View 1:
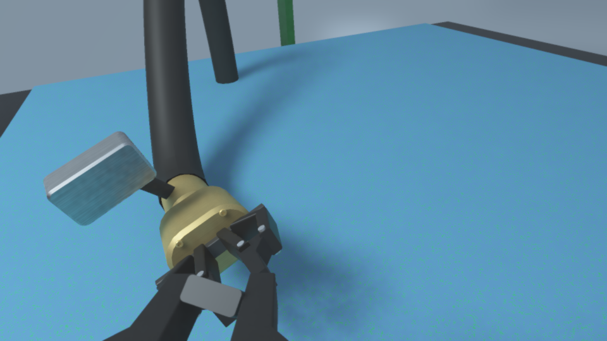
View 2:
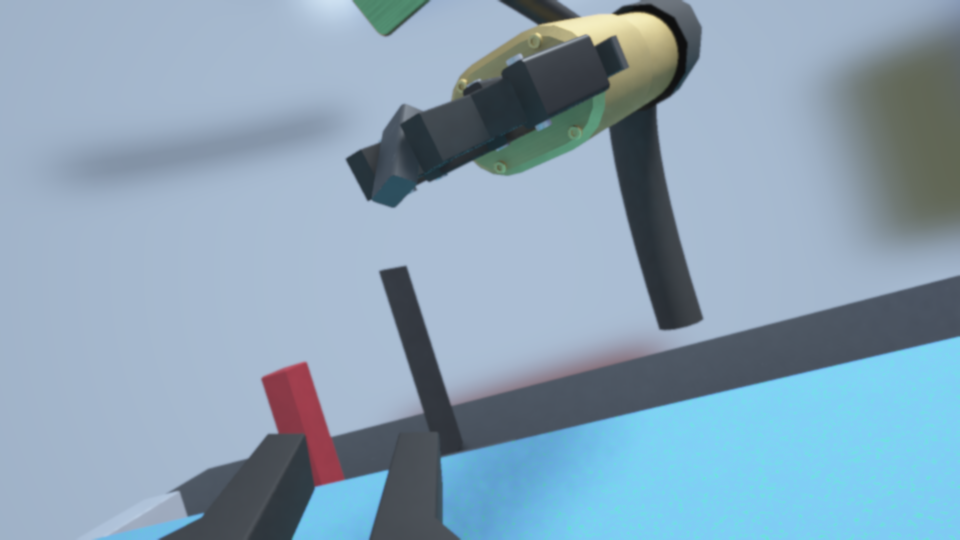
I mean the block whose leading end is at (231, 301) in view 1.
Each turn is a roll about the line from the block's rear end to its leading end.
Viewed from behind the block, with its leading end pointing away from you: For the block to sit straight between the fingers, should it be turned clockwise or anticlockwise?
Anticlockwise

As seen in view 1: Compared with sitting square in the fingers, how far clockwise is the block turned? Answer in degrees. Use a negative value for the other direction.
17

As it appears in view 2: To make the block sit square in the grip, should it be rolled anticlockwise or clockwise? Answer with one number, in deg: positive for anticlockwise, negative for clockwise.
-17

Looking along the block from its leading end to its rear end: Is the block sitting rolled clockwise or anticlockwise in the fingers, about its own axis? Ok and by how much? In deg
Anticlockwise, 17°

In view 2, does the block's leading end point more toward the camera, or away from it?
Toward
